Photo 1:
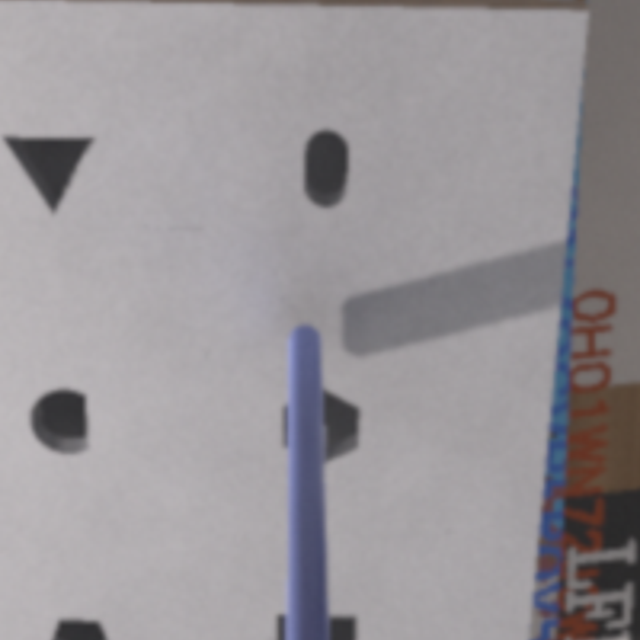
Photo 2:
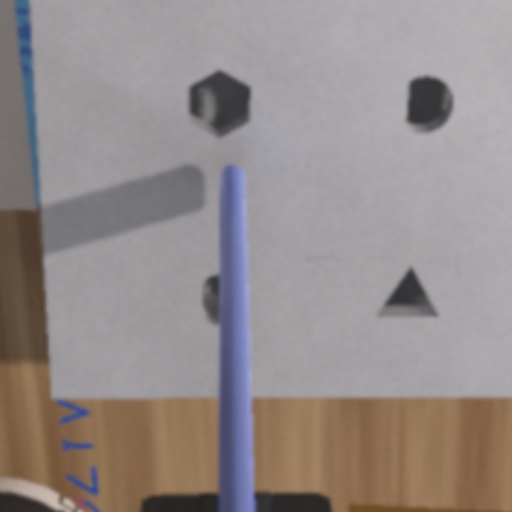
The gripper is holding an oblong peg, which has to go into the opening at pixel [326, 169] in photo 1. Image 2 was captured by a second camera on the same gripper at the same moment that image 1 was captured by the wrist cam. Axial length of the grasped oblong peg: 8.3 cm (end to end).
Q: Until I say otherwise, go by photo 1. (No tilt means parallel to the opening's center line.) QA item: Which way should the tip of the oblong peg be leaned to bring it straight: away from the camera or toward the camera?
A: The tip should be leaned 2.2° toward the camera.
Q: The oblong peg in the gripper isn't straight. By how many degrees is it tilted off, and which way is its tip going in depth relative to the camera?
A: 2.2°, tip away from the camera
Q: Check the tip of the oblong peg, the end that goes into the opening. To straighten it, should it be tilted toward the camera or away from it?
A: Toward the camera
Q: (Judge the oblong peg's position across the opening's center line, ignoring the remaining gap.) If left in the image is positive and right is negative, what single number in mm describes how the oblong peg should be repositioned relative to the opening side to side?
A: -1.4 mm
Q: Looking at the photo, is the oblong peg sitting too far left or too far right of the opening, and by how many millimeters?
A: Too far left, 1.4 mm
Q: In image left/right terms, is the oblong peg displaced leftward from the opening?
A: Yes
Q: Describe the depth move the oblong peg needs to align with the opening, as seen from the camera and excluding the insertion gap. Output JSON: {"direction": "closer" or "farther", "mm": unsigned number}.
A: {"direction": "closer", "mm": 18.5}
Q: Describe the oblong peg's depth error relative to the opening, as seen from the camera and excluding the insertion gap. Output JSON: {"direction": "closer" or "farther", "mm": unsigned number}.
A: {"direction": "farther", "mm": 18.5}
